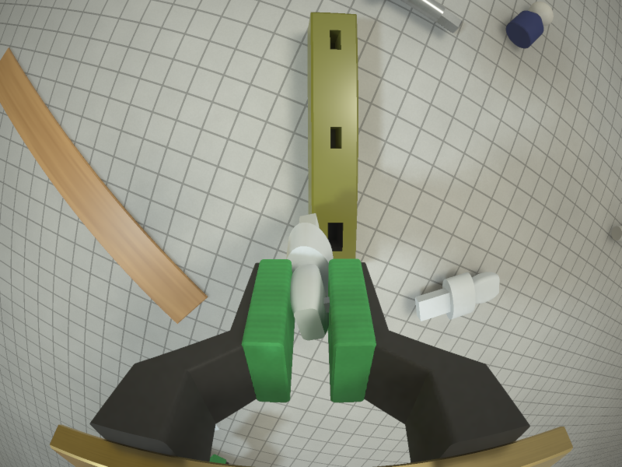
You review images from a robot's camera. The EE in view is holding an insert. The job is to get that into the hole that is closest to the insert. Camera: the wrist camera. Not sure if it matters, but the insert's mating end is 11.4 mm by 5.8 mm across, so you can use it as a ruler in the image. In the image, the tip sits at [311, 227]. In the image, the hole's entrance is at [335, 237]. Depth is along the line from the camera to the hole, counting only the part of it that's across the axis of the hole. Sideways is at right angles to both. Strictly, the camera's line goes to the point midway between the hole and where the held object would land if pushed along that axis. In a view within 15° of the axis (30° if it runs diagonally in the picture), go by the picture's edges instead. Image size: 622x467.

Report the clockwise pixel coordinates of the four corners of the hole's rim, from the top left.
[327, 222], [343, 222], [342, 251], [327, 251]

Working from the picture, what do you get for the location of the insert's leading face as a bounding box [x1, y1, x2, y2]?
[300, 213, 321, 241]

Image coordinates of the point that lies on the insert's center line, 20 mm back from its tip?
[310, 260]

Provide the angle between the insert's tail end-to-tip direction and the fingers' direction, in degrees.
0

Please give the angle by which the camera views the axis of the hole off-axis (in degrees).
18

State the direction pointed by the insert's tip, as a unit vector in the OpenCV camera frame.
[0.01, -0.51, 0.86]

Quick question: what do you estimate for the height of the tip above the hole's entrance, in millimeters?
7.4

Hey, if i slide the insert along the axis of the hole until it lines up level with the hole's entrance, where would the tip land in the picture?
[310, 222]

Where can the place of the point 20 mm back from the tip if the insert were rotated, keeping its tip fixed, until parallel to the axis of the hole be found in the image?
[315, 244]

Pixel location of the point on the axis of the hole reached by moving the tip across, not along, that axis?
[338, 242]

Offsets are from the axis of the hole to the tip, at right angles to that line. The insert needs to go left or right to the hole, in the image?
Right

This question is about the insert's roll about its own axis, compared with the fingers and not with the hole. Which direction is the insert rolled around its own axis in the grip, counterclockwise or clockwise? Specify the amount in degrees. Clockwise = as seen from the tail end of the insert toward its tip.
12° counterclockwise

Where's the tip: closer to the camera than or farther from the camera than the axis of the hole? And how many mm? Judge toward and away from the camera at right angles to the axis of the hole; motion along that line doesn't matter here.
8.9 mm closer

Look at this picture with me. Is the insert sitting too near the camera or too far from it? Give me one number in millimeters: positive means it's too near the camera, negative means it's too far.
+8.9 mm

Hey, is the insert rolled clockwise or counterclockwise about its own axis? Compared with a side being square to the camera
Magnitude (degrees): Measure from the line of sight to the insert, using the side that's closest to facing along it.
14° counterclockwise

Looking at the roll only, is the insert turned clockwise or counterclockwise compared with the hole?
counterclockwise

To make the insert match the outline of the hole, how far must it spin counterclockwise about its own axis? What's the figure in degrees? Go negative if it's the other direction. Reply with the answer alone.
-13

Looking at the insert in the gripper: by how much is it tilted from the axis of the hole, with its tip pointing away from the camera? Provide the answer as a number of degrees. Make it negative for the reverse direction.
-13

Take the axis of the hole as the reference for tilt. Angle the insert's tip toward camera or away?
away

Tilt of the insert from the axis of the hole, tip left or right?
right

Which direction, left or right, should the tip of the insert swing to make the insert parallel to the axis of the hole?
left
